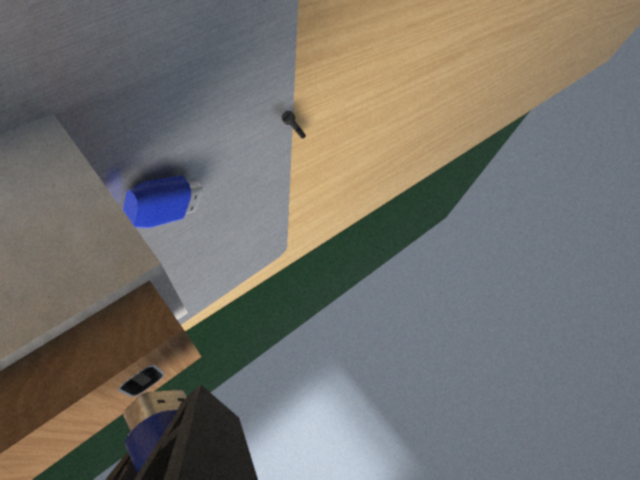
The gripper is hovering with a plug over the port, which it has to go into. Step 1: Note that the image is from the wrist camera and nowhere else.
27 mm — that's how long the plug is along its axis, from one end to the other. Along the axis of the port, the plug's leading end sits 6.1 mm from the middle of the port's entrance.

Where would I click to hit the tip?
(154, 401)
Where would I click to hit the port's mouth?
(142, 381)
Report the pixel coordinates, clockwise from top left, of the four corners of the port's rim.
(117, 387), (150, 364), (164, 376), (135, 396)
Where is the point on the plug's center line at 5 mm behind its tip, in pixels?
(164, 420)
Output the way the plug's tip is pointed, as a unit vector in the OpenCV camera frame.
[-0.61, -0.63, 0.48]
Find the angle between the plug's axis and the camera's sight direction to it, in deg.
65
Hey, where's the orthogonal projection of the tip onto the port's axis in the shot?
(156, 402)
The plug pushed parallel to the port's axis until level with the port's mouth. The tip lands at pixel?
(141, 380)
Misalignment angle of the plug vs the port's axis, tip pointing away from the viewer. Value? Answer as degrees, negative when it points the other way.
11
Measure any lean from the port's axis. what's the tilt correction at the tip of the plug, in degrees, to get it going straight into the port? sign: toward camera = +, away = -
+11°
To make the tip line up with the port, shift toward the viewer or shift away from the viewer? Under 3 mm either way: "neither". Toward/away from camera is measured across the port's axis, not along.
neither
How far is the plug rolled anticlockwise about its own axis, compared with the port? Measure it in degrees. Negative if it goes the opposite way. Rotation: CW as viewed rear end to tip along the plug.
30
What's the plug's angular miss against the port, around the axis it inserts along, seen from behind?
30 degrees counterclockwise
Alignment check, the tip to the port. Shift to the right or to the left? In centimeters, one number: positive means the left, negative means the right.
-0.01
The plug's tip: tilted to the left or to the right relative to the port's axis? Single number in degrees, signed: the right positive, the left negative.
4
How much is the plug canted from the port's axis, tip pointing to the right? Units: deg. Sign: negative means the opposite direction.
4
